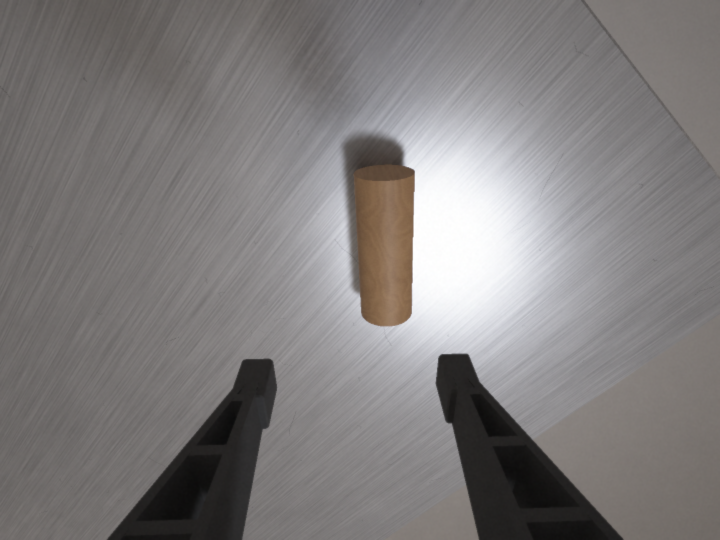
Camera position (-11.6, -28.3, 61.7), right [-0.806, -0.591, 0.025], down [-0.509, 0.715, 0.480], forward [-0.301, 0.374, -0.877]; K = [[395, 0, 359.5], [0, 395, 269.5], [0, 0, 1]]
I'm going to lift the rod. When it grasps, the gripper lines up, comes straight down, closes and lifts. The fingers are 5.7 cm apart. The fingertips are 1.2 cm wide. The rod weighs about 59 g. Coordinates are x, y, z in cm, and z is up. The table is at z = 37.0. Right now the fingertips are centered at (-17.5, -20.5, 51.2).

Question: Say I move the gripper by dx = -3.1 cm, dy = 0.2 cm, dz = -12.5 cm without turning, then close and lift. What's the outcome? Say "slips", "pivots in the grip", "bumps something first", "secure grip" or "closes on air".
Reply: secure grip

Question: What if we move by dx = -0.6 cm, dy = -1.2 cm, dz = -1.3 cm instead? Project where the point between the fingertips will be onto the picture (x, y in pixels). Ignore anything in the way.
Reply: (387, 333)

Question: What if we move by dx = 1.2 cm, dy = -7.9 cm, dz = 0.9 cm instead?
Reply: (503, 183)

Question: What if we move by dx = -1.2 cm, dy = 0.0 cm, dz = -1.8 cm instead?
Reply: (380, 353)

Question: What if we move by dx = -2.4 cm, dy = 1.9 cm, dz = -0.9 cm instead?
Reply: (375, 411)
